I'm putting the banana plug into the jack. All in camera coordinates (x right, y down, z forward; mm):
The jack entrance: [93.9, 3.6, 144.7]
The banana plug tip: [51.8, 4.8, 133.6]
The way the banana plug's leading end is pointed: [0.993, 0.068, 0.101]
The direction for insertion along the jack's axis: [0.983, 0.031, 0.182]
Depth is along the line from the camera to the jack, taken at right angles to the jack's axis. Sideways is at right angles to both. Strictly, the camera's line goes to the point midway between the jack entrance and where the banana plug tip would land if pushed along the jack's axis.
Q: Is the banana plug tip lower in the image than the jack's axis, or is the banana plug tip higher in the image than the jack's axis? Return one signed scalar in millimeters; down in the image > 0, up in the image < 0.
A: 2.5

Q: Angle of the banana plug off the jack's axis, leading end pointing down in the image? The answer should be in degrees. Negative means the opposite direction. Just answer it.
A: 2

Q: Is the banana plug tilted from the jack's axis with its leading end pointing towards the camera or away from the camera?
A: Towards

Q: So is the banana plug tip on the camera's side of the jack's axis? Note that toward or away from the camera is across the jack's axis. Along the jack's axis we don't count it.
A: Yes
